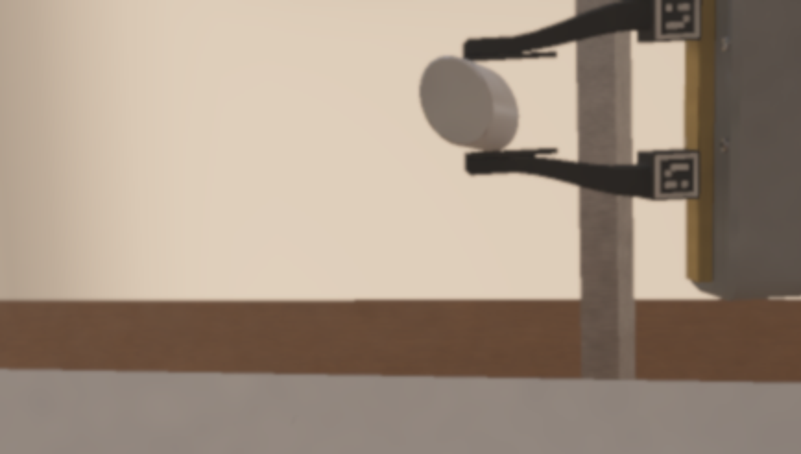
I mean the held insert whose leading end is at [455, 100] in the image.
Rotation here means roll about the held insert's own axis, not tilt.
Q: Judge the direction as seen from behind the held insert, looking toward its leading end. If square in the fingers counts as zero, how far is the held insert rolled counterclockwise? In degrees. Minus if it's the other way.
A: -28
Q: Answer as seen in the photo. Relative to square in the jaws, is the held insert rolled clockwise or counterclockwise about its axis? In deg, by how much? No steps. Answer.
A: counterclockwise, 28 deg
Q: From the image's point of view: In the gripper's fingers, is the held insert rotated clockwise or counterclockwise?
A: counterclockwise
